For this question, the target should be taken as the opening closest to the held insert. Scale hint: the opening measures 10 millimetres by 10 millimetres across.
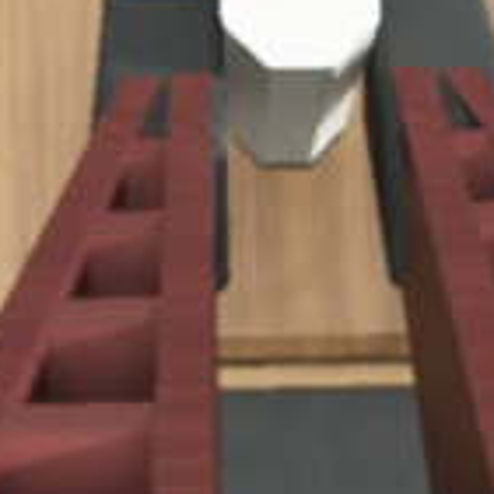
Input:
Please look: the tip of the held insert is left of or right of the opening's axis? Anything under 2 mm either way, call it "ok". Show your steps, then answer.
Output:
Leading end at [283, 103], opening at [284, 113]
Gap along the axis ≈ 19.8 mm
Pushed straight in, it lands at [279, 137]
Its miss has a component of 6.0 px left
Scale that way ≈ 11.26 px/mm
Offset = 6.0 / 11.26 = 0.5 mm
Answer: ok

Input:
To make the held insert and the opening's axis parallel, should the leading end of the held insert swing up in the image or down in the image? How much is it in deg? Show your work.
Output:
Leading end at [283, 103]
30 mm back along its center line: [292, 37]
If it were straight, that would be at [291, 37]
The difference has a component of 0.0 px up in the image
At about 14.52 px/mm, that's 0.0 / 14.52 = 0.0 mm
Its top leans asin(0.0 / 30) = 0° that way
Answer: 0°

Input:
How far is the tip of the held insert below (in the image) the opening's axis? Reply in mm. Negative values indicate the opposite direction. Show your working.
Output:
Leading end at [283, 103], opening at [284, 113]
Gap along the axis ≈ 19.8 mm
Pushed straight in, it lands at [279, 137]
Its miss has a component of 23.8 px down in the image
Scale that way ≈ 11.25 px/mm
Offset = 23.8 / 11.25 = 2.1 mm
Answer: 2.1

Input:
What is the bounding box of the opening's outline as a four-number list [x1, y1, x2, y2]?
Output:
[228, 57, 341, 170]

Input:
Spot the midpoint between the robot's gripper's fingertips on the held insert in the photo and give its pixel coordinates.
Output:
[292, 56]

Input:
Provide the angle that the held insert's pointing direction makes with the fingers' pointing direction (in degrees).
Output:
34°

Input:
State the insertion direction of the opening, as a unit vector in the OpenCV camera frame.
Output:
[0.04, 0.28, 0.96]

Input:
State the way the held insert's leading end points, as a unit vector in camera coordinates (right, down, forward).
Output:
[0.04, 0.28, 0.96]

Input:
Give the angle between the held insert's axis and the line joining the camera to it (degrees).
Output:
9°
